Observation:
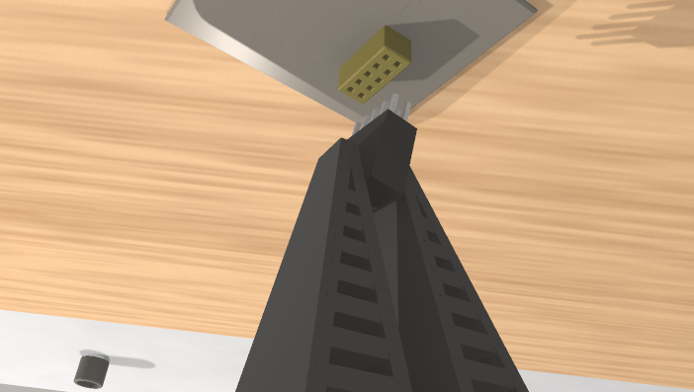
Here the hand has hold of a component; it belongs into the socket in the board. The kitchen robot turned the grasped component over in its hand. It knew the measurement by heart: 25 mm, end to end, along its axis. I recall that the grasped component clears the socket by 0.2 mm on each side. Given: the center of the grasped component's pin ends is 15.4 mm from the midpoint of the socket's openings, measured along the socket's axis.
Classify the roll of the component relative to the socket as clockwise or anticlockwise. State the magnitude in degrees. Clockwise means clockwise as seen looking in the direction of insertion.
Anticlockwise, 2°
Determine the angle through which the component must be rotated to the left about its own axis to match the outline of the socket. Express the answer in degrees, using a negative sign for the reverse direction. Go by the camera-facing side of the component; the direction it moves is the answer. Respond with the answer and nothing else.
-2
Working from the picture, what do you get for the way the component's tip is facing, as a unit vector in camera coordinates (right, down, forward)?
[0.28, -0.76, 0.59]
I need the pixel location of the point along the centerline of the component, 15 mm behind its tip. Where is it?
(369, 164)
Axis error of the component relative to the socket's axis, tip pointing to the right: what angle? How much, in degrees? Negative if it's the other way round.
10
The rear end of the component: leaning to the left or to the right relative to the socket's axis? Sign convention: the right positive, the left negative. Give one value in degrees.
-10
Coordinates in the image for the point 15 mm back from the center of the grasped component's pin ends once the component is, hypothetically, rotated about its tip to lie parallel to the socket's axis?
(381, 165)
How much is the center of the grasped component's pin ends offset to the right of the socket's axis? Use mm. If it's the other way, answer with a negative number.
2
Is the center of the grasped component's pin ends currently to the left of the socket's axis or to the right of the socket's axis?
Right
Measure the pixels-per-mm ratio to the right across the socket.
4.0
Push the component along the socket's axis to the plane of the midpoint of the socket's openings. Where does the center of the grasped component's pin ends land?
(382, 67)
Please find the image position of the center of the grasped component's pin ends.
(382, 114)
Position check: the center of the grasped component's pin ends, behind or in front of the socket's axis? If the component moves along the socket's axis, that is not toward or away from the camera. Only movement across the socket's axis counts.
In front
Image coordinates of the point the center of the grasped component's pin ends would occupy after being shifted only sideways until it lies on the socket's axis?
(372, 123)
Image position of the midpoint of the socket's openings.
(373, 77)
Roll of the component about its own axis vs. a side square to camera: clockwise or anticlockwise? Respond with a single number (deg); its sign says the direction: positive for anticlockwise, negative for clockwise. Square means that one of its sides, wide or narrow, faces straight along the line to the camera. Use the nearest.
-29
